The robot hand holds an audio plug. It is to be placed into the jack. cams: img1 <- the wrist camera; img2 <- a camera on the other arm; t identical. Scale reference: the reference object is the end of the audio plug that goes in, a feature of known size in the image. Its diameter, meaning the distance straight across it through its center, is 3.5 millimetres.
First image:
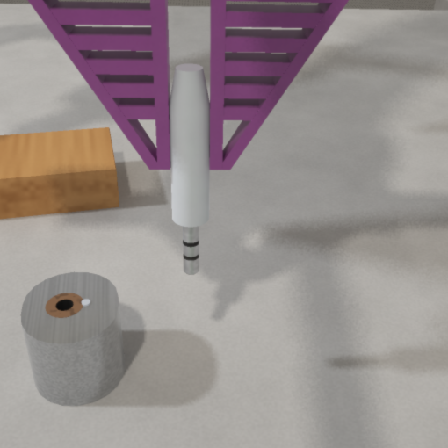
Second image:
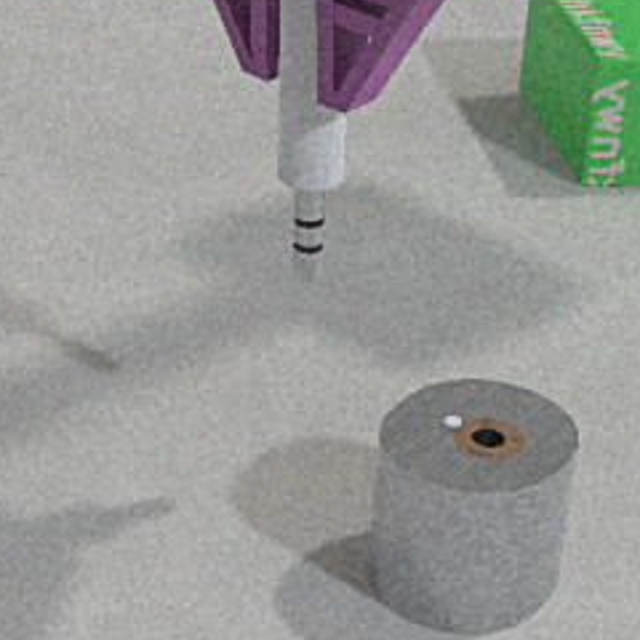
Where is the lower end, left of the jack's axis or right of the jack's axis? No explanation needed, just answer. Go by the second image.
left

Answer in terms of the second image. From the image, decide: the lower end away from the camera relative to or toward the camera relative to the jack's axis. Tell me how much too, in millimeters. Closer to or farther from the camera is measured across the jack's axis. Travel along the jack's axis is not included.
away, 17.6 mm

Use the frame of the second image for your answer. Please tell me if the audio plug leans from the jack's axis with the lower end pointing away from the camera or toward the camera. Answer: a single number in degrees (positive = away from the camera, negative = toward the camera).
+2

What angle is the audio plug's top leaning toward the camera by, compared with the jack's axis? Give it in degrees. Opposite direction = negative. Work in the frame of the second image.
+2

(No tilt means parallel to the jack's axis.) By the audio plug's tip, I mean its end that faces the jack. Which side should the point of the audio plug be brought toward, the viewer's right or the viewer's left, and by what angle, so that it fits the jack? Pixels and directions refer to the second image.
The viewer's left, 2°

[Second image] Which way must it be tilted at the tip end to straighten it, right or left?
left
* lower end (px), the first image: (191, 271)
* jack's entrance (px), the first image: (64, 305)
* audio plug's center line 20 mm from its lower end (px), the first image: (190, 192)
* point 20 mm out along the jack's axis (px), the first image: (52, 233)
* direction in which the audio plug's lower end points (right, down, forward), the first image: [-0.02, 0.86, 0.51]
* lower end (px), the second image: (307, 276)
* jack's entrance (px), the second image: (488, 438)
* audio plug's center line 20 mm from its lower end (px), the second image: (311, 129)
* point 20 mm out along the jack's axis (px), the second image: (507, 287)
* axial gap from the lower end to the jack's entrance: 9.4 mm
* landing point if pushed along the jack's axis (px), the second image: (303, 342)
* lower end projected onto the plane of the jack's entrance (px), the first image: (191, 303)
